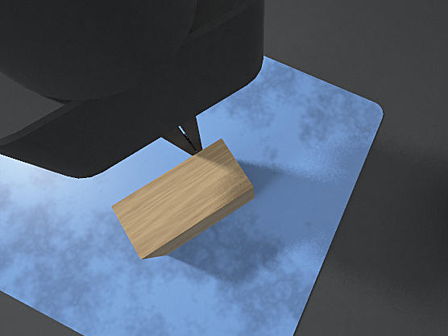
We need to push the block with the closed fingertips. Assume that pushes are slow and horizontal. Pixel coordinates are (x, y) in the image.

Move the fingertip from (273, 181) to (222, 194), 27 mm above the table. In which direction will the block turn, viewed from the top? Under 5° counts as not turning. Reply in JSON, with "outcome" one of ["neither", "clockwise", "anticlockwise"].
{"outcome": "neither"}
